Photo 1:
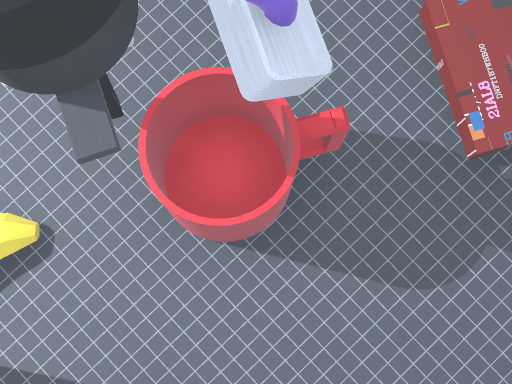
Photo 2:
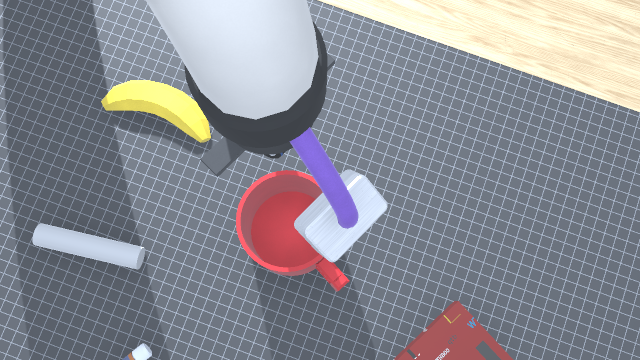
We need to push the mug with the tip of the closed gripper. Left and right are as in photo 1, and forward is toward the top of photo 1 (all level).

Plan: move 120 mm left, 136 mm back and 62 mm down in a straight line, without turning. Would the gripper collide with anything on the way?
No.
